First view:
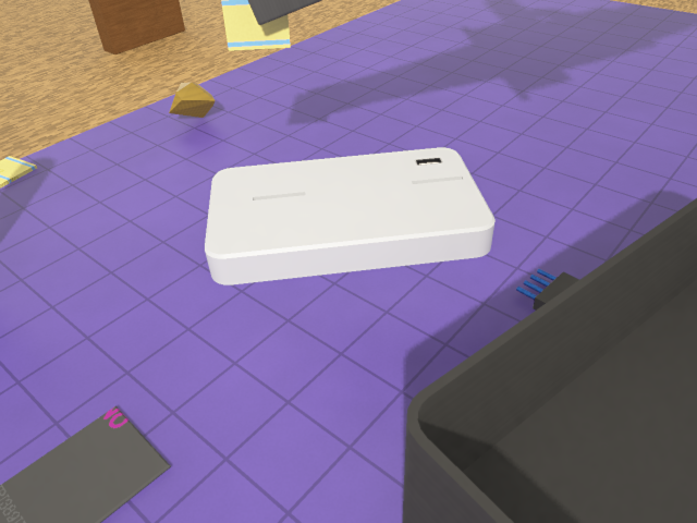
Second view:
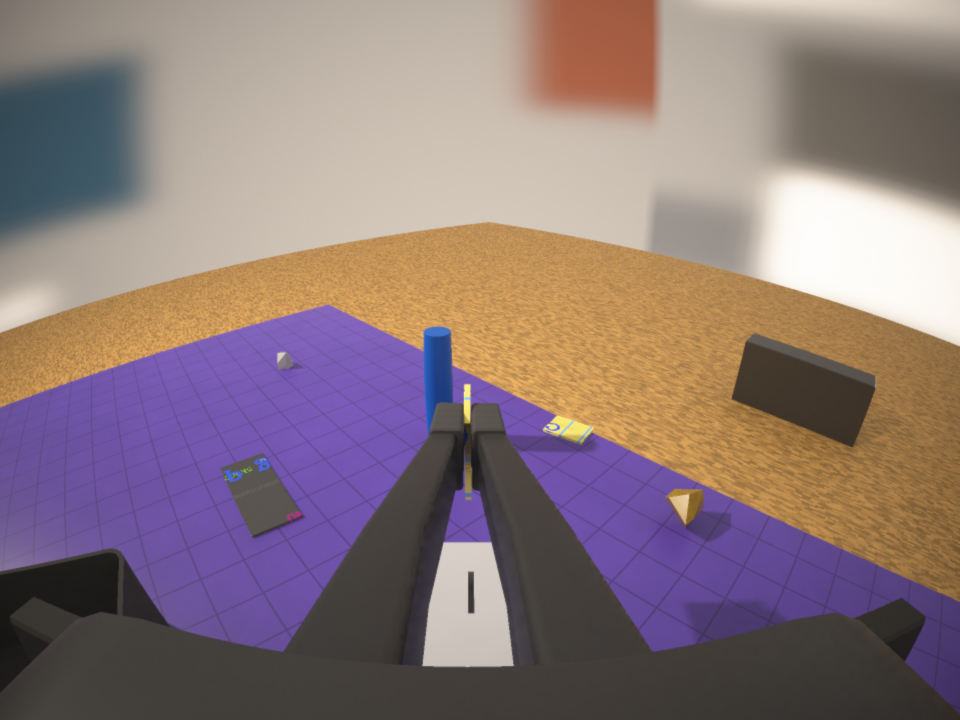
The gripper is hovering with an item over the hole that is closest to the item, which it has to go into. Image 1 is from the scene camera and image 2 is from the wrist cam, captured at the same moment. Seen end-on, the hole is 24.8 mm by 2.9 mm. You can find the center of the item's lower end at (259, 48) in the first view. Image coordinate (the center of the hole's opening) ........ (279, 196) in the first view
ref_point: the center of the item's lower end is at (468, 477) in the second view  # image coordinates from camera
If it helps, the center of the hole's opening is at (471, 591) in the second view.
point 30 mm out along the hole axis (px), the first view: (271, 138)
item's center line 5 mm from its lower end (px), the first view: (258, 35)
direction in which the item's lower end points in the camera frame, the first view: [0.01, 0.76, 0.64]
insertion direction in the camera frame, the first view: [0.04, 0.77, 0.64]
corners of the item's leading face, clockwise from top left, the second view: (465, 457), (471, 457), (471, 500), (465, 500)
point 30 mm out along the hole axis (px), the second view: (470, 549)
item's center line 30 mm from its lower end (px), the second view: (467, 407)
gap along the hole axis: 69 mm
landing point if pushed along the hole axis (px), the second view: (469, 592)
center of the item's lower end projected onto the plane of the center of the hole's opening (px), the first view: (280, 197)
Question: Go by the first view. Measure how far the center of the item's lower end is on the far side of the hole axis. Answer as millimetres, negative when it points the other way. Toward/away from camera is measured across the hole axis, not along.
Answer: -1
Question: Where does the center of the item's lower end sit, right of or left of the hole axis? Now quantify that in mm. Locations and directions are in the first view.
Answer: 0 mm
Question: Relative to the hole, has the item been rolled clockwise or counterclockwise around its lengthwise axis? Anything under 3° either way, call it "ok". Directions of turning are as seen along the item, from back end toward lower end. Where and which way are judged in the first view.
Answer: ok
